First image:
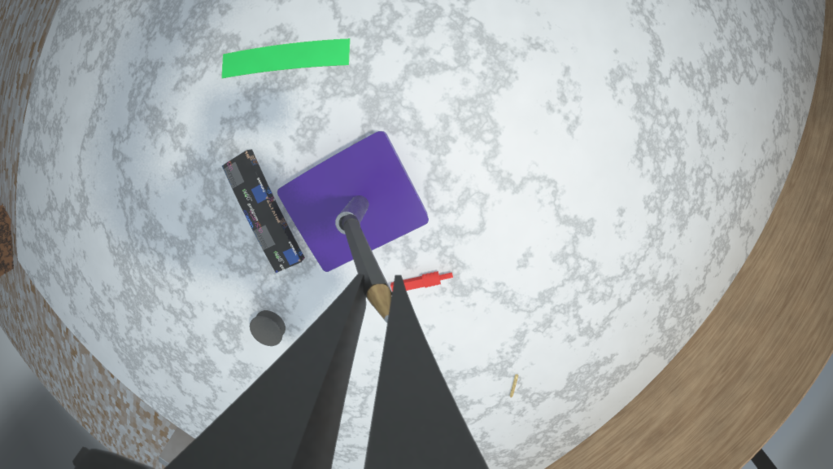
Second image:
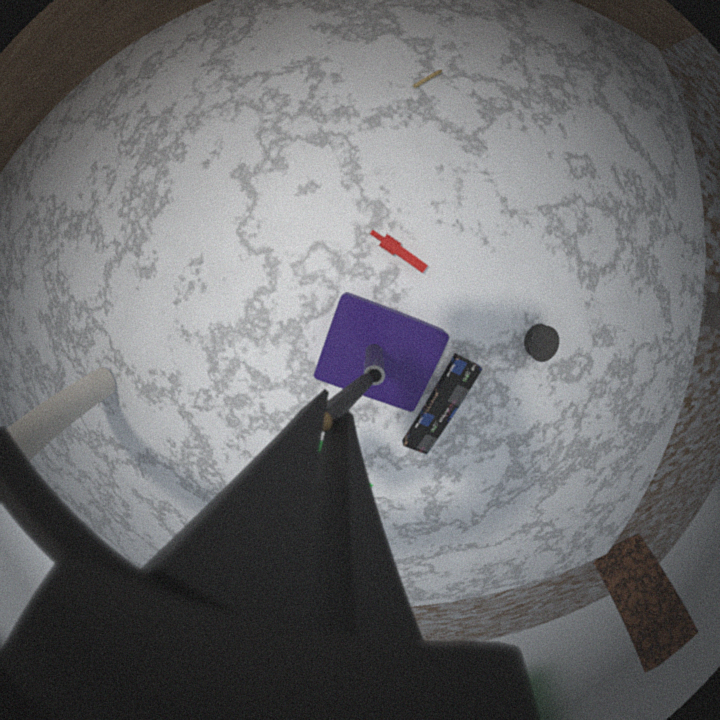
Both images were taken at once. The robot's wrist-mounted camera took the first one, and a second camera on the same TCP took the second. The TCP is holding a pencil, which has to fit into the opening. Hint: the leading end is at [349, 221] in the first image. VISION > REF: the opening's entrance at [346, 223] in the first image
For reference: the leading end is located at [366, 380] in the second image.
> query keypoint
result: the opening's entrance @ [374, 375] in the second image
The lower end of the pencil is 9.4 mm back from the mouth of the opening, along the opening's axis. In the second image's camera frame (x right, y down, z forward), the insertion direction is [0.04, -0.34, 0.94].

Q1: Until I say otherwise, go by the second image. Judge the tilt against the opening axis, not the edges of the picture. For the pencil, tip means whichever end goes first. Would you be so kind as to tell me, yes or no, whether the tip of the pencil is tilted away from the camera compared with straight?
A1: Yes

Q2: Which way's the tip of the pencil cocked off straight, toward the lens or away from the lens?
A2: Away

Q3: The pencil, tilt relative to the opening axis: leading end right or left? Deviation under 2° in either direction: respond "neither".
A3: right

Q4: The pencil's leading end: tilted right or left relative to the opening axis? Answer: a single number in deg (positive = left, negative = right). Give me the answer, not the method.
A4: -10
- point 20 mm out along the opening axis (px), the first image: [340, 232]
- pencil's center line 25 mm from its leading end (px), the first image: [354, 234]
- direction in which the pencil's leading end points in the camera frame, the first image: [-0.30, -0.32, 0.90]
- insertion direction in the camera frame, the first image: [-0.02, -0.31, 0.95]
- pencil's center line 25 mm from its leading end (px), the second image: [358, 387]
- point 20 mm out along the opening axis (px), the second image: [374, 387]
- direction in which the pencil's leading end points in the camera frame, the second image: [0.22, -0.11, 0.97]
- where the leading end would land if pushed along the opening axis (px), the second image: [366, 375]
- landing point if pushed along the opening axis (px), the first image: [352, 217]

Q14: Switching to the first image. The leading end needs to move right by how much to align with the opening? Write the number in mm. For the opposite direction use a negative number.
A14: -4.2

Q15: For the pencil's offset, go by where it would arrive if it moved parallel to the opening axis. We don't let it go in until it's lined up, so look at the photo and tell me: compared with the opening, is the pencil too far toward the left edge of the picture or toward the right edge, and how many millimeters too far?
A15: Toward the right edge, 4.2 mm
